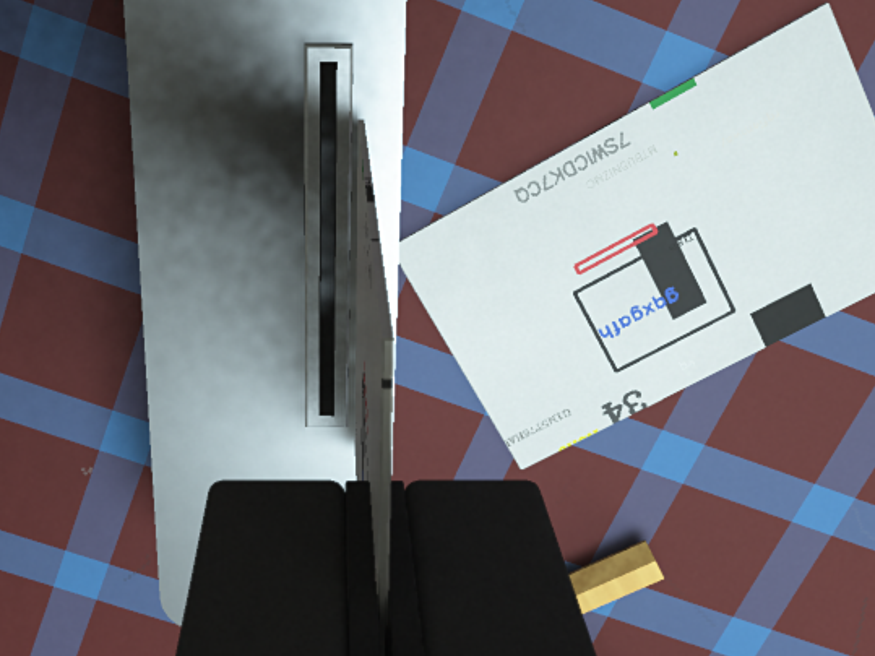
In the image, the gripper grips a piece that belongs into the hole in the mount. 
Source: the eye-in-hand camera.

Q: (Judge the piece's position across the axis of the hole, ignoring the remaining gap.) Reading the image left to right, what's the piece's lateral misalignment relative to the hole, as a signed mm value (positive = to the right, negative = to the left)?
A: +4.6 mm

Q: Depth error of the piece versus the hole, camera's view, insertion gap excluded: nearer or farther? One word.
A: farther

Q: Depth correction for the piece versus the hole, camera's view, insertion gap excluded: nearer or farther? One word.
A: nearer

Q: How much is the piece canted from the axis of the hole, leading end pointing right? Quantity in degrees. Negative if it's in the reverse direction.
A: 0

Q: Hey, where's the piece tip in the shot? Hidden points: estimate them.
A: (359, 295)

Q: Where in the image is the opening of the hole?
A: (327, 249)

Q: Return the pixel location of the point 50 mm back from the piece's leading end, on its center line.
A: (369, 443)

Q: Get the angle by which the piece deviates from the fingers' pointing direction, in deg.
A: 0°

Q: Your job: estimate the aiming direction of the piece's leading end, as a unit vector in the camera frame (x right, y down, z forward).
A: [0.00, -0.39, 0.92]

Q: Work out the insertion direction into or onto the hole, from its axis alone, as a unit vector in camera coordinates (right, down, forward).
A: [0.00, -0.39, 0.92]

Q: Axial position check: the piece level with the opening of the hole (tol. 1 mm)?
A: Yes

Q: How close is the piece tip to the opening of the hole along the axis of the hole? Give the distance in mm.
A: 0.1 mm

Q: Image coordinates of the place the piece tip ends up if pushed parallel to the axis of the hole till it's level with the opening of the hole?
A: (359, 295)

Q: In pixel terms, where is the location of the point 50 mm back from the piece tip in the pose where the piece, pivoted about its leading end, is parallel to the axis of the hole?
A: (369, 443)
